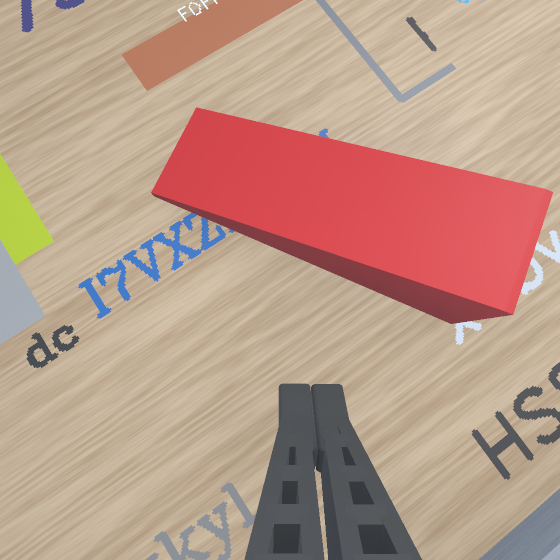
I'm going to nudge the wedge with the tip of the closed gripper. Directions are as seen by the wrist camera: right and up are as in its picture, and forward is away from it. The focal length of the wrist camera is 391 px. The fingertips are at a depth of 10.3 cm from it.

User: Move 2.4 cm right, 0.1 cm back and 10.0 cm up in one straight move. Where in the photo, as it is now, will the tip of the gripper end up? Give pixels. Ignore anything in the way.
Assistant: (401, 11)

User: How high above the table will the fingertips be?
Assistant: 3.4 cm

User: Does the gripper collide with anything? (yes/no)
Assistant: yes

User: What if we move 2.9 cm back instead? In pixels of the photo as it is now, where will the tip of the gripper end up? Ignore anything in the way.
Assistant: (321, 440)

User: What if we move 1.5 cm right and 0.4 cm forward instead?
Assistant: (363, 389)
